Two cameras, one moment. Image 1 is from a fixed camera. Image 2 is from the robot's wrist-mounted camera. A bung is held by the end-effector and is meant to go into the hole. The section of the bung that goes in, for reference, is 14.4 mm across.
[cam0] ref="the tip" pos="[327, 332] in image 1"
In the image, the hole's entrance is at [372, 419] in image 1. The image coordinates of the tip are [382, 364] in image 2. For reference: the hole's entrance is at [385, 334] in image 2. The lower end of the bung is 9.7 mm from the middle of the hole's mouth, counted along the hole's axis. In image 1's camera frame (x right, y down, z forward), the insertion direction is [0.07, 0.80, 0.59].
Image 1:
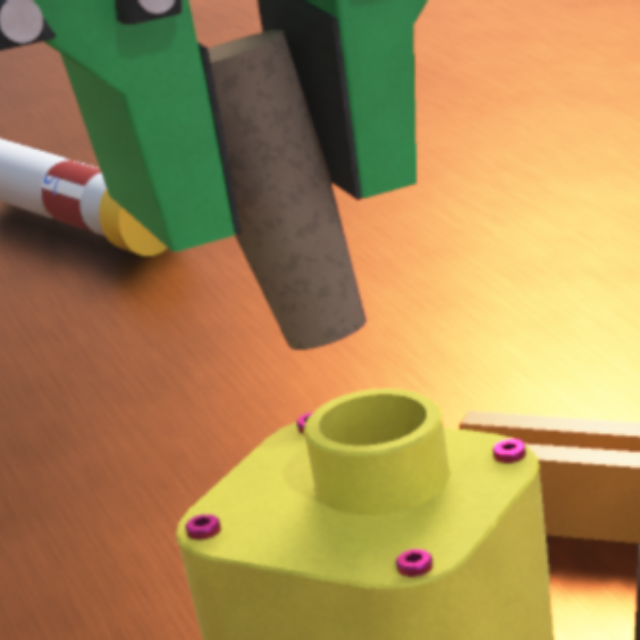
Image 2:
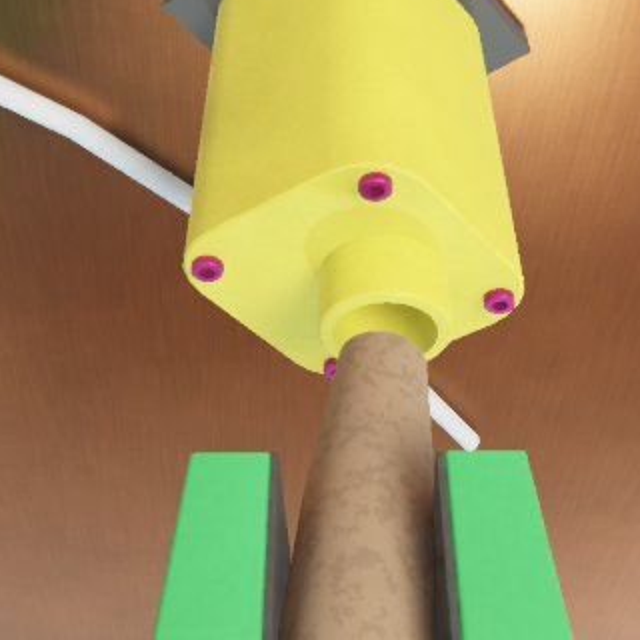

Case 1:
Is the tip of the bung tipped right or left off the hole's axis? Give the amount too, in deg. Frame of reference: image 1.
10.4° right

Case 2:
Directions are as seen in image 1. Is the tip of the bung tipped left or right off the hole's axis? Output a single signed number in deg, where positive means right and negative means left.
+10.4

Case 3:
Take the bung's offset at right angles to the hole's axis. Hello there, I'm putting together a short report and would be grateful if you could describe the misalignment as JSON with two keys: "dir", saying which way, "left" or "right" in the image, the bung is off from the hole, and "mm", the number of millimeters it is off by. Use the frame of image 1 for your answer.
{"dir": "left", "mm": 4}

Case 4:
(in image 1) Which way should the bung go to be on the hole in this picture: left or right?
right

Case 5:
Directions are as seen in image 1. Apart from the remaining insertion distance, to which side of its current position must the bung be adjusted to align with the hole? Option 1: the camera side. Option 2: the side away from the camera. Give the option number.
1

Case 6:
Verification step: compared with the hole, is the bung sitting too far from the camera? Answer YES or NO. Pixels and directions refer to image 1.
YES

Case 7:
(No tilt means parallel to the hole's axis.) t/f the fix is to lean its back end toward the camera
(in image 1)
true
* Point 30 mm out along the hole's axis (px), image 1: [338, 202]
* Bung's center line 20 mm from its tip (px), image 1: [274, 187]
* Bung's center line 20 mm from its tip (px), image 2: [368, 514]
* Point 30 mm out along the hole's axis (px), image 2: [397, 574]
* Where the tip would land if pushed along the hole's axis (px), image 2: [379, 295]
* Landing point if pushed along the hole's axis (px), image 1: [338, 397]
